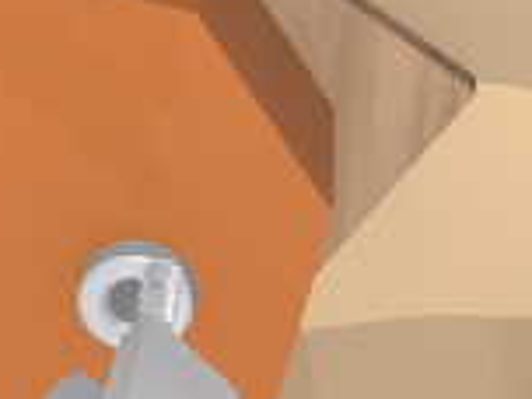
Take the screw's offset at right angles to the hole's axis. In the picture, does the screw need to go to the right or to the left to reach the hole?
It needs to go to the left.
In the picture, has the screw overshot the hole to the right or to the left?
It has overshot to the right.
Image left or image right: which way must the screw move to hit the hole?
Image left
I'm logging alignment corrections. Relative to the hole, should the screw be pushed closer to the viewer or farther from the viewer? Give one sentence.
It should be pushed farther from the viewer.
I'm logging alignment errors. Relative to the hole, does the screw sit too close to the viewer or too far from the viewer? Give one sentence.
It sits too close to the viewer.
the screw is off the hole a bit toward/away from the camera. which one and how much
toward, 7.4 mm
